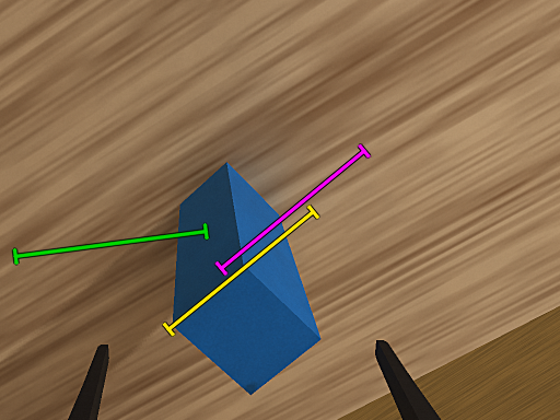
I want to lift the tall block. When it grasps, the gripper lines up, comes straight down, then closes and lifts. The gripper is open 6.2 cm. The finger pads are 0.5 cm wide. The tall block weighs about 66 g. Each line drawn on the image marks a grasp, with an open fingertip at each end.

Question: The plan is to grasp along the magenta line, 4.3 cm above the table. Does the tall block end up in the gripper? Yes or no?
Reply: No
